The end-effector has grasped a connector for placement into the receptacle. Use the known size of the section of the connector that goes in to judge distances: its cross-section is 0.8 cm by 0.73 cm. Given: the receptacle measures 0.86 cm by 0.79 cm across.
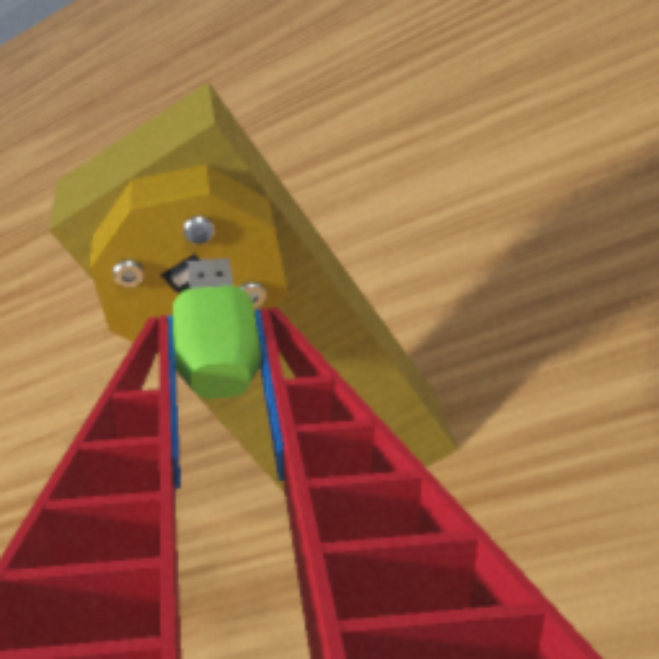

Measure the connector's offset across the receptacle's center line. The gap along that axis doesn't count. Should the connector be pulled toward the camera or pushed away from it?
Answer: pushed
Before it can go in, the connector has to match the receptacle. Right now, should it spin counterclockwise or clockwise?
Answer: counterclockwise
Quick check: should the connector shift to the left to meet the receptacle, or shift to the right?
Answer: It should shift to the left.
